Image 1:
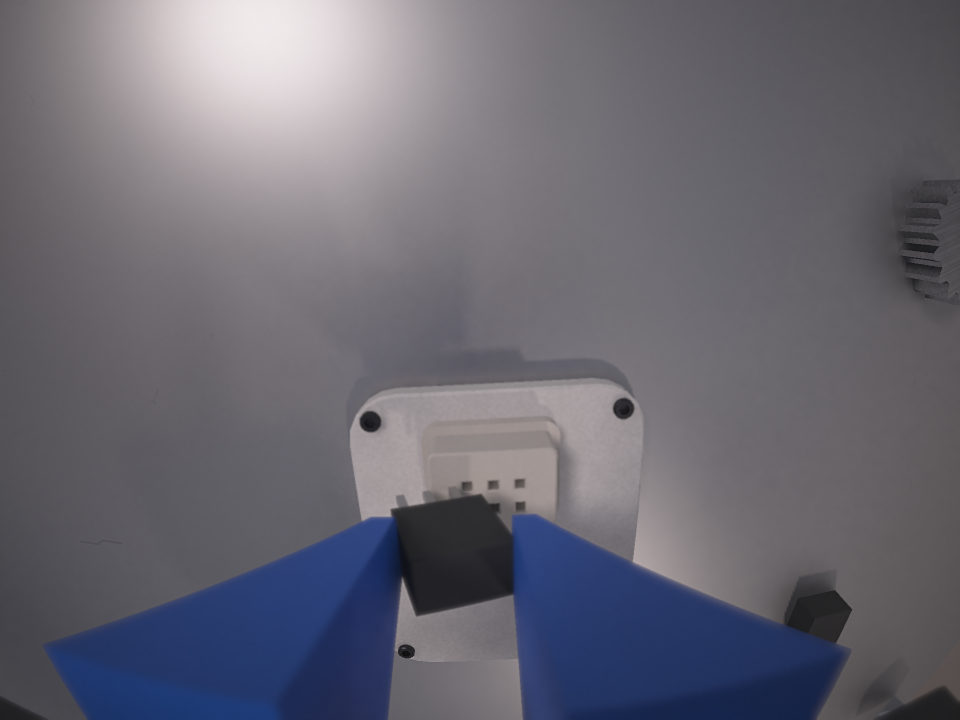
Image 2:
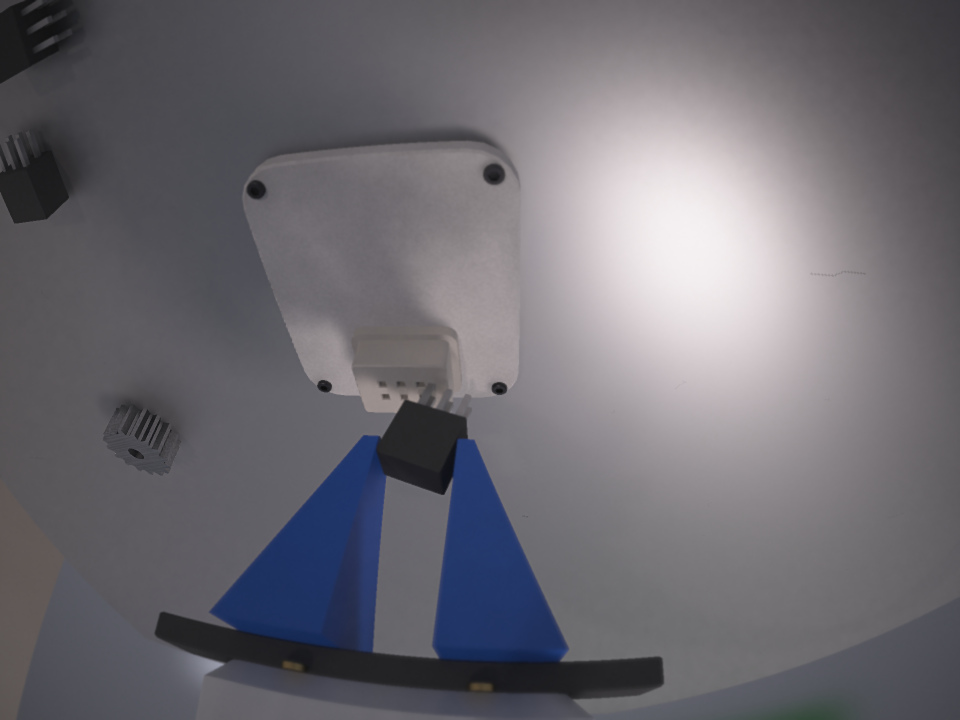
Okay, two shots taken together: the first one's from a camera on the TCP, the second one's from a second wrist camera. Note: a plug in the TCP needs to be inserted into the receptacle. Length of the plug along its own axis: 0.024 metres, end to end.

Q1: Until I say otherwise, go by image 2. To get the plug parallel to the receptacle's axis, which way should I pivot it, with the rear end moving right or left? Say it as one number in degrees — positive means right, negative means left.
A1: 17.8
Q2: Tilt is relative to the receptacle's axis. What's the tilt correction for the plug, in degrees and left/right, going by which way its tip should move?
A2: 17.8° left
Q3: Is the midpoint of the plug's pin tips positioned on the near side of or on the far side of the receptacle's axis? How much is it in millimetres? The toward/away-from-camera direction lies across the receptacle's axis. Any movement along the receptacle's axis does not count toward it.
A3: 2.9 mm to the near side
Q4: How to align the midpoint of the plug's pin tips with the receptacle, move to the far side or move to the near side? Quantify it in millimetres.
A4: 2.9 mm to the far side
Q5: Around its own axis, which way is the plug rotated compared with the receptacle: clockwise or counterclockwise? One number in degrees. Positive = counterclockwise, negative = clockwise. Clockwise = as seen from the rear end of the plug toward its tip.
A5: -1.3
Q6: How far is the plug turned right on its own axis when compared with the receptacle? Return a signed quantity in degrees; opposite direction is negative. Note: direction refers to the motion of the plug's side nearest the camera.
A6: 1.3
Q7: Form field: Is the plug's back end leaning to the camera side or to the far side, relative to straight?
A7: The back end leans 3.6° to the far side.
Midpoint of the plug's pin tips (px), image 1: (427, 505)
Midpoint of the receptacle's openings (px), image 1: (494, 497)
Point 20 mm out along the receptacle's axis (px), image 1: (498, 557)
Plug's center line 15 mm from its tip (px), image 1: (448, 547)
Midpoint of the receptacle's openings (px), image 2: (402, 391)
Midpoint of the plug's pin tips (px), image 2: (450, 397)
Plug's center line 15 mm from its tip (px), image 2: (426, 442)
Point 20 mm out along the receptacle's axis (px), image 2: (391, 455)
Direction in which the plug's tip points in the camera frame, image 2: [0.35, -0.68, 0.64]
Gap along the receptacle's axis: 2.0 mm
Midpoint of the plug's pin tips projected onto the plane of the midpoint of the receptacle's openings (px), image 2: (451, 391)
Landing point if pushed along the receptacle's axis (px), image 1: (428, 500)
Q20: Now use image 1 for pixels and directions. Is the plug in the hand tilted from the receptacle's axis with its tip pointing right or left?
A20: Left
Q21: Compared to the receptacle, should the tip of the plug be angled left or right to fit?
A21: Right.
